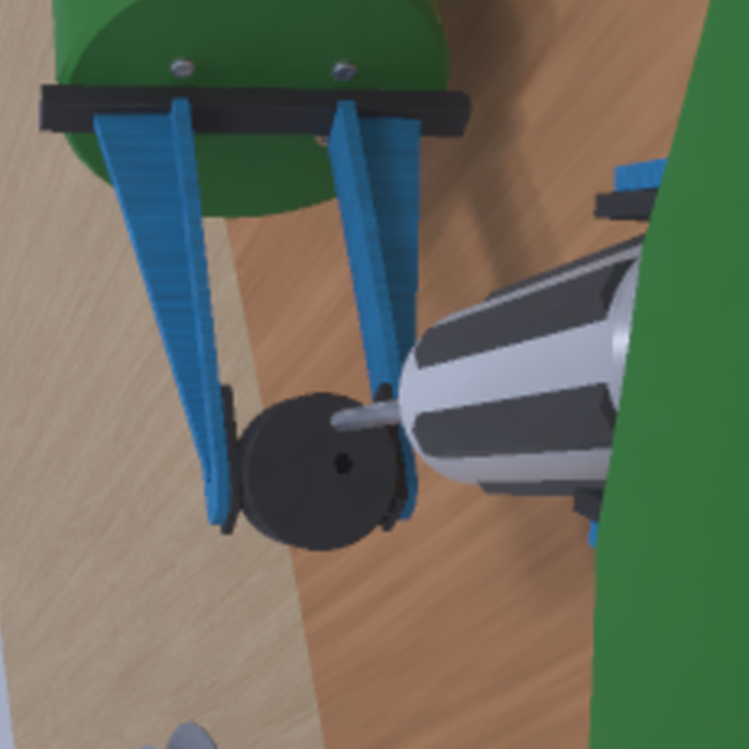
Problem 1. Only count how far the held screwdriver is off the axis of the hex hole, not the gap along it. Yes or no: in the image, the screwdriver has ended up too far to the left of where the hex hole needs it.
Yes

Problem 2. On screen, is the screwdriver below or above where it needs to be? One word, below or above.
above

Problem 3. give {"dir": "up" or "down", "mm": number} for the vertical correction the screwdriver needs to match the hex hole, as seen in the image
{"dir": "down", "mm": 7}

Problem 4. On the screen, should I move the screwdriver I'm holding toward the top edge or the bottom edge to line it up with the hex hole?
bottom
